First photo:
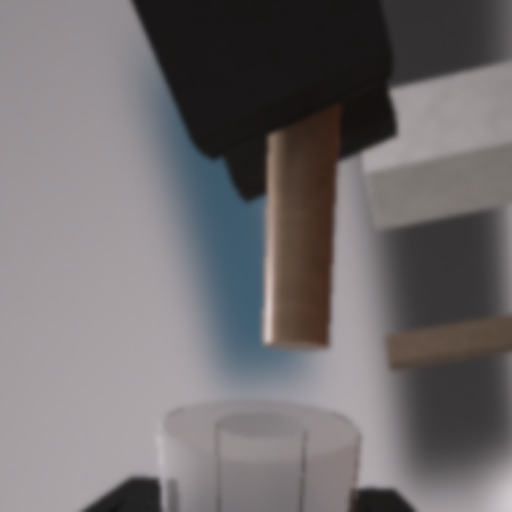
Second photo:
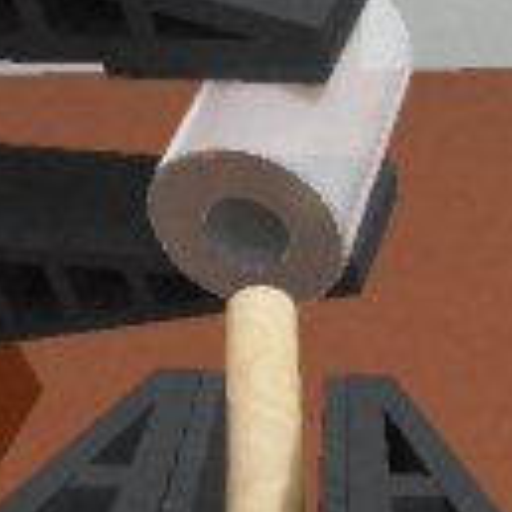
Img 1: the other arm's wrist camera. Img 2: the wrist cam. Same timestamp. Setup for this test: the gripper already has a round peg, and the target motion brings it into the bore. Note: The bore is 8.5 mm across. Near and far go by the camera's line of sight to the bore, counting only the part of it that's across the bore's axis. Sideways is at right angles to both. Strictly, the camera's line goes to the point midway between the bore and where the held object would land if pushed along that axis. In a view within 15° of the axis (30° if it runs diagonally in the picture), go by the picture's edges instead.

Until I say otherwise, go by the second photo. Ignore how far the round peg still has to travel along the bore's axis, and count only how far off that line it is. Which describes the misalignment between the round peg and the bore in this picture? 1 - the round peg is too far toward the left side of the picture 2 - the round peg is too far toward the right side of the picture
2
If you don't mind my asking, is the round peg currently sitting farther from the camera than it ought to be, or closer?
farther
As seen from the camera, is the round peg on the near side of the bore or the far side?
far
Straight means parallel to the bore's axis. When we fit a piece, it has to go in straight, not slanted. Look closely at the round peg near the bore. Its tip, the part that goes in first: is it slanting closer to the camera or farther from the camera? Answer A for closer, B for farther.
B
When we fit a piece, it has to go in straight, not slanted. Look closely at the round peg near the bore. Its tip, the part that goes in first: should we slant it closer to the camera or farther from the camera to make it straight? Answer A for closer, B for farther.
A
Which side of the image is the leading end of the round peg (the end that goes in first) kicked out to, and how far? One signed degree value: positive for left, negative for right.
15°
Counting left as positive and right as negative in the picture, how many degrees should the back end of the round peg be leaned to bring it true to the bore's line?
15°
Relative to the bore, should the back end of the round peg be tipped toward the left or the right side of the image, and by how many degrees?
Toward the left side, 15 degrees
